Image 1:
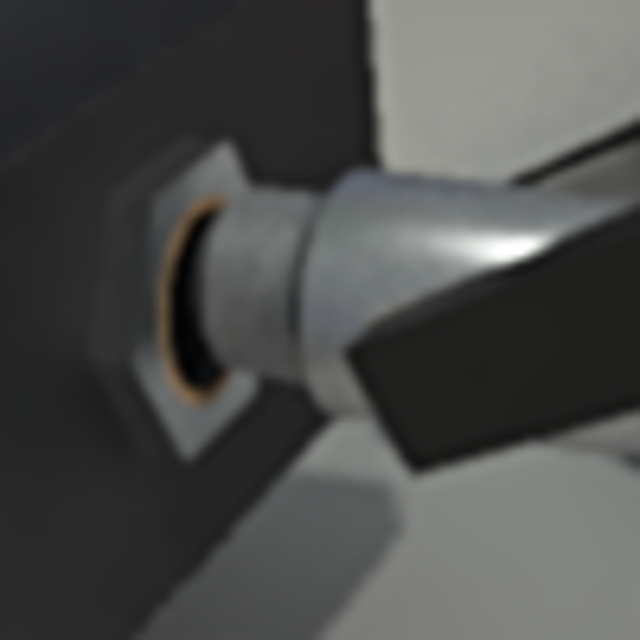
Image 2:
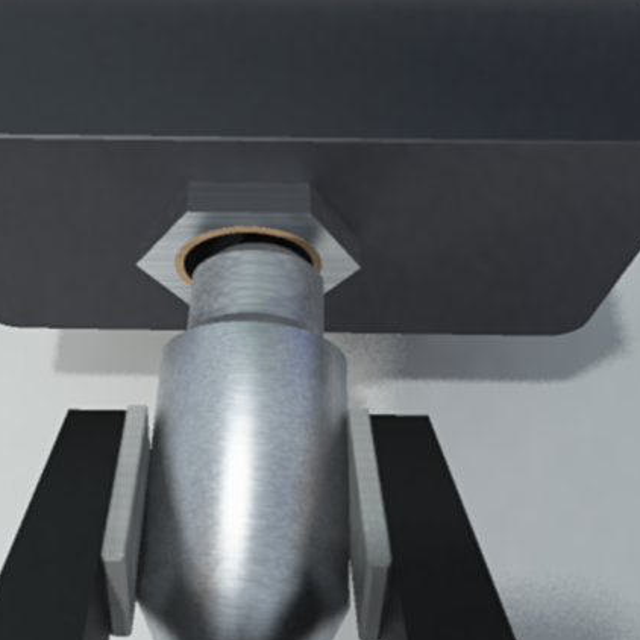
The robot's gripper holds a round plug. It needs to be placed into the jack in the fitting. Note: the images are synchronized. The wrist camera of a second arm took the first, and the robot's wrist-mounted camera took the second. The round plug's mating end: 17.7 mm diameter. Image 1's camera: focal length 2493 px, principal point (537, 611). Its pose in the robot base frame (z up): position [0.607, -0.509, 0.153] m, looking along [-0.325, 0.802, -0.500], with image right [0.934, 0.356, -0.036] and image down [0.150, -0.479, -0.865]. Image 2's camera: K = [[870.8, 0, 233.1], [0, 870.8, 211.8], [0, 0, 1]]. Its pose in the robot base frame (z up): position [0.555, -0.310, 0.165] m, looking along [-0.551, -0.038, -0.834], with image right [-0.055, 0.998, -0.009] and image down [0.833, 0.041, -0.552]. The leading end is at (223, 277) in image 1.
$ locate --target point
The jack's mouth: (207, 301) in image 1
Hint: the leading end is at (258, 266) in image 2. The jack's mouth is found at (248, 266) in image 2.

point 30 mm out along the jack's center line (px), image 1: (500, 332)
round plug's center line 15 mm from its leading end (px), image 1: (365, 295)
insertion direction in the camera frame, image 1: [-0.95, -0.13, 0.30]
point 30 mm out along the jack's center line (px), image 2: (245, 484)
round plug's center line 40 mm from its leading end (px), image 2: (242, 581)
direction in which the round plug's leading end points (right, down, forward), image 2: [0.06, -0.84, 0.55]
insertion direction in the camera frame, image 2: [0.02, -0.83, 0.55]
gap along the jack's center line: 1.3 mm
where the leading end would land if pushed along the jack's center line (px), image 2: (258, 258)
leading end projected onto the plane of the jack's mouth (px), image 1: (211, 276)

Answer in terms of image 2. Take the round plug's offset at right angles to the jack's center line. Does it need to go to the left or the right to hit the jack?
left

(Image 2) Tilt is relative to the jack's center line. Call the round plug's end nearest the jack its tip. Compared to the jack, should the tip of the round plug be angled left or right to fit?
Left.

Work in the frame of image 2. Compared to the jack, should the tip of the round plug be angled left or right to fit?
Left.

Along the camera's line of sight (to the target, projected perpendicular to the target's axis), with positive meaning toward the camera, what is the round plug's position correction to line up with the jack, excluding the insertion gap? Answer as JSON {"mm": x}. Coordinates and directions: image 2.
{"mm": -2.1}

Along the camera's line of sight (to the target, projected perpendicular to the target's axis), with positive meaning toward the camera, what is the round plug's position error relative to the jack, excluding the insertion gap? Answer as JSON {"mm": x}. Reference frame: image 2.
{"mm": 2.1}

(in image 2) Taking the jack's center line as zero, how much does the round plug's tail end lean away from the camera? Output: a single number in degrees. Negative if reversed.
0

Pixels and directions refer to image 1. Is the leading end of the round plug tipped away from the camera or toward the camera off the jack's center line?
away

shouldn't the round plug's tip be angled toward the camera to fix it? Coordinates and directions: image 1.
yes

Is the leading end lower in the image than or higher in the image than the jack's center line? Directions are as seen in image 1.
higher
